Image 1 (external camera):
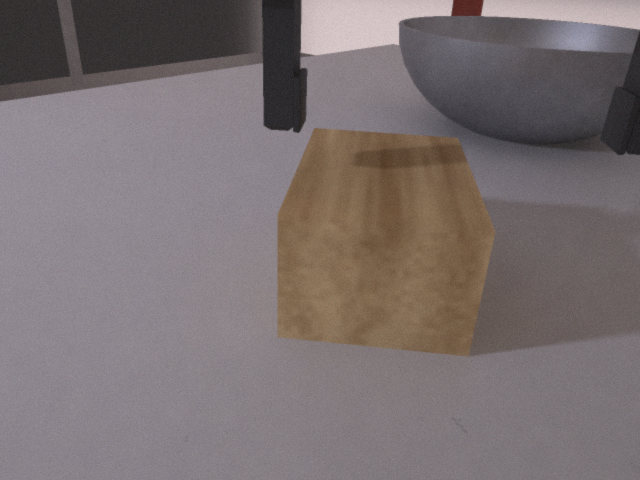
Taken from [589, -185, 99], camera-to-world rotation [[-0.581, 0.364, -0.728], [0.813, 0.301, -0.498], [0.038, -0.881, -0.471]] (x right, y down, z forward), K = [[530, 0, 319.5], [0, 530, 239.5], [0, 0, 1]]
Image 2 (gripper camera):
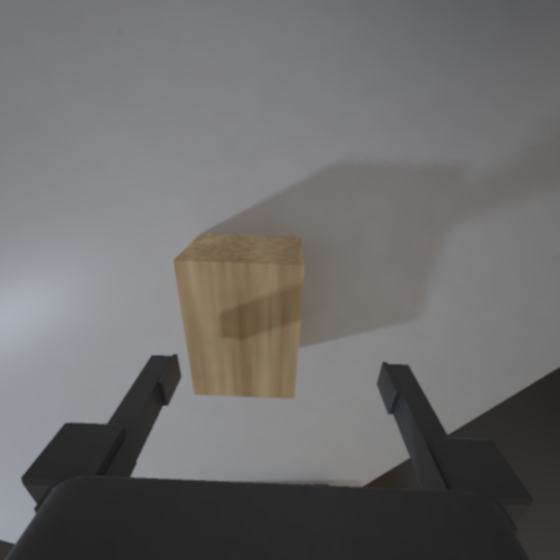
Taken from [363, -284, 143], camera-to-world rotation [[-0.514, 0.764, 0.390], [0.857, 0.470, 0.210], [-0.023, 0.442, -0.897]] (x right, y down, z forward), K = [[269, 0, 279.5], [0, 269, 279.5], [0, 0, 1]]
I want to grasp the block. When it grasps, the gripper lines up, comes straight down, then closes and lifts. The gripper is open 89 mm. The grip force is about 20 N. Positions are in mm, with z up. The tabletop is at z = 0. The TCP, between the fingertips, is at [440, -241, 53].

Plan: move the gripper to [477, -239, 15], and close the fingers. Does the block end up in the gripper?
Yes

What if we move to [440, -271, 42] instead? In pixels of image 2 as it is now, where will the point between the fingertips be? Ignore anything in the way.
[222, 324]

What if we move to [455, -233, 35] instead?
[279, 366]

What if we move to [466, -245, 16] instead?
[253, 348]

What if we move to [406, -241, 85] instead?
[337, 374]

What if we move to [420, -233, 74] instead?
[325, 383]

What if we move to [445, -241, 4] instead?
[277, 314]

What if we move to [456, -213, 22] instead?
[306, 364]

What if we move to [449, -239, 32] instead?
[274, 351]
